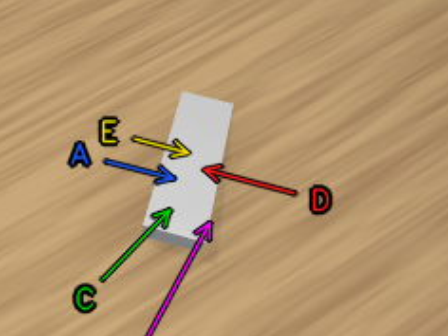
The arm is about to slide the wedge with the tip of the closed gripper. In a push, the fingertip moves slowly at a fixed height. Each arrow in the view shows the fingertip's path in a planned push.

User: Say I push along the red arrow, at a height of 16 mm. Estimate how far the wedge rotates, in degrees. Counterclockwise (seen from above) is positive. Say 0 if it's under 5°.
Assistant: 20
